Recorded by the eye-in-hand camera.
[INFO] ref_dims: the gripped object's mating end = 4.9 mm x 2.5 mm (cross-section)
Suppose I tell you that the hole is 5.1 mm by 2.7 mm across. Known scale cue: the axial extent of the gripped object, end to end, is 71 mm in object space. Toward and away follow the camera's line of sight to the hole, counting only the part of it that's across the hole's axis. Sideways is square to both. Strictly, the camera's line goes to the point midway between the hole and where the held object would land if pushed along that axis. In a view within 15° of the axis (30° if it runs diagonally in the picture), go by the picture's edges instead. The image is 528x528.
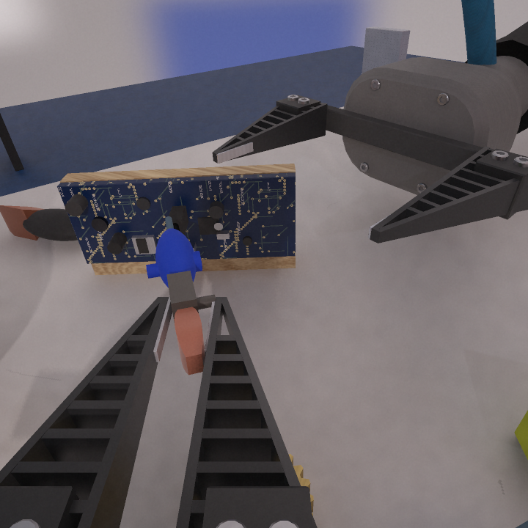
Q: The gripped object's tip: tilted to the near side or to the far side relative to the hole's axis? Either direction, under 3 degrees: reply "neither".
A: far side
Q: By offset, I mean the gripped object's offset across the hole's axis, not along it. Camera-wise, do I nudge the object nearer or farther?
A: farther
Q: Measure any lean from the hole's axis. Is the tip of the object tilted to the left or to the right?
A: The tip is tilted to the left.
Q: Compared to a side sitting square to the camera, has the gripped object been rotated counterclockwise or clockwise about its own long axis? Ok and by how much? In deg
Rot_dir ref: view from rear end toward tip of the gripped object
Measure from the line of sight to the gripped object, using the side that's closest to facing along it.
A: 1 degree clockwise
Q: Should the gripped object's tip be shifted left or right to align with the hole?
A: right
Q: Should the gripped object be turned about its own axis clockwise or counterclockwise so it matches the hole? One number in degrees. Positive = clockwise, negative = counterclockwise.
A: -3
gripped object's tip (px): (168, 221)
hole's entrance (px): (175, 228)
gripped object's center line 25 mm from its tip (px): (175, 258)
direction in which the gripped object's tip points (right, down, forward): [-0.27, -0.56, 0.78]
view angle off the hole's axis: 34 degrees
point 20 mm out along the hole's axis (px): (166, 257)
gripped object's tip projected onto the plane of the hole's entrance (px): (172, 211)
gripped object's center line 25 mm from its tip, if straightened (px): (154, 260)
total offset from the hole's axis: 7.6 mm
